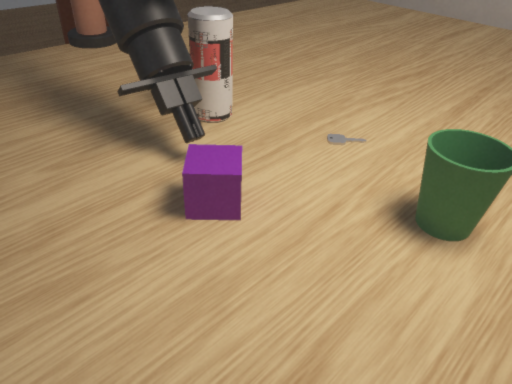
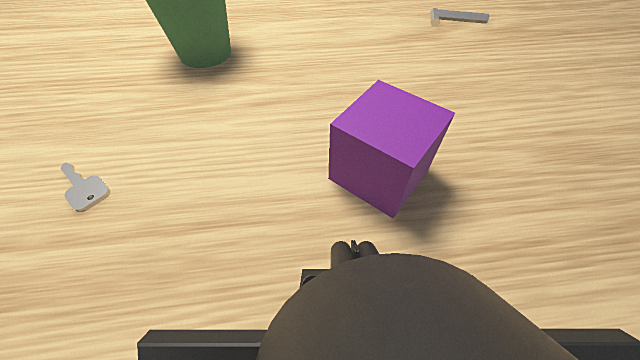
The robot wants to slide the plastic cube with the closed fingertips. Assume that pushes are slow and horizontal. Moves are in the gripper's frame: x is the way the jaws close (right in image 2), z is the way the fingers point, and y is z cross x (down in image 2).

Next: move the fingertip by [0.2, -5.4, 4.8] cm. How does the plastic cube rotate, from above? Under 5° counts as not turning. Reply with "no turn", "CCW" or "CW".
CW
